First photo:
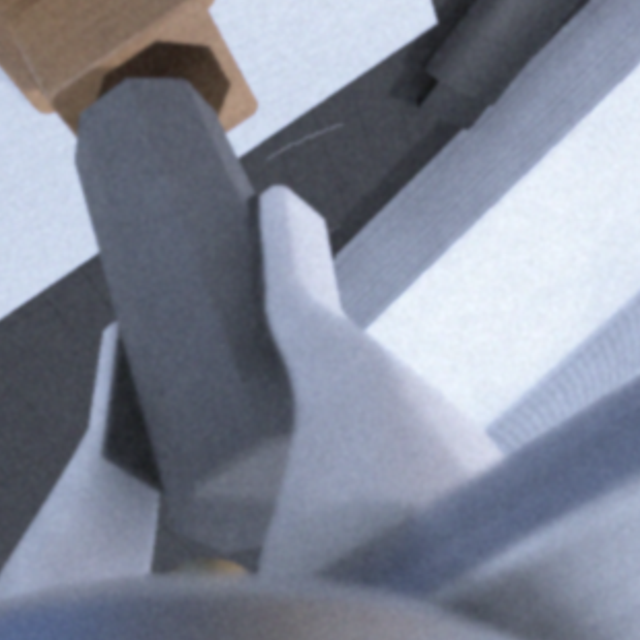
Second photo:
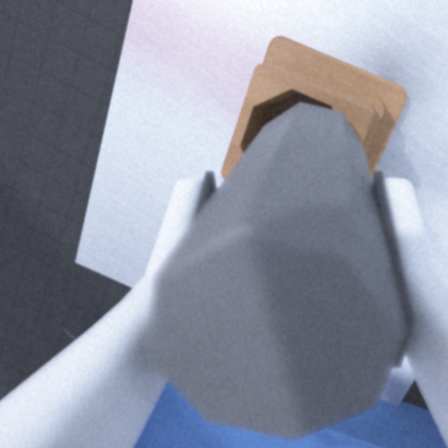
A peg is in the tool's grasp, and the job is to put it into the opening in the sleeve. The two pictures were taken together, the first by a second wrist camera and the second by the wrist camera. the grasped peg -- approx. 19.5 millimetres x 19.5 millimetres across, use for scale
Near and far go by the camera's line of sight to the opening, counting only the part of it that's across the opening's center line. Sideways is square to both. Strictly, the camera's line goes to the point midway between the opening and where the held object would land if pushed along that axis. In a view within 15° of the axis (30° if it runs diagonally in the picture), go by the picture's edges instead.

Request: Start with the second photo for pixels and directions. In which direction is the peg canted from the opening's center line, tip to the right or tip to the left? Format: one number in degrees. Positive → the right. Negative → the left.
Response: -6
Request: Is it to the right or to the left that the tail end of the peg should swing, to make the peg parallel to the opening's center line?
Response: left
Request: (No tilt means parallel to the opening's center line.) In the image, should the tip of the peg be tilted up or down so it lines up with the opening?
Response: down
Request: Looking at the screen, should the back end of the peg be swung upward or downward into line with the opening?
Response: upward
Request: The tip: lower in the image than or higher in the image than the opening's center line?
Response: lower
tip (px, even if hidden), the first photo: (144, 134)
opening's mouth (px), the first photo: (161, 105)
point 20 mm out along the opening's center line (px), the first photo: (220, 190)
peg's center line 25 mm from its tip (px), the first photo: (191, 258)
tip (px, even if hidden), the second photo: (310, 156)
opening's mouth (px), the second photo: (292, 146)
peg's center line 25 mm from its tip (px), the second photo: (300, 201)
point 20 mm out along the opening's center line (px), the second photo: (269, 162)
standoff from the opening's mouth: 3 mm
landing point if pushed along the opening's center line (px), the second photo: (312, 154)
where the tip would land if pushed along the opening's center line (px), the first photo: (136, 122)
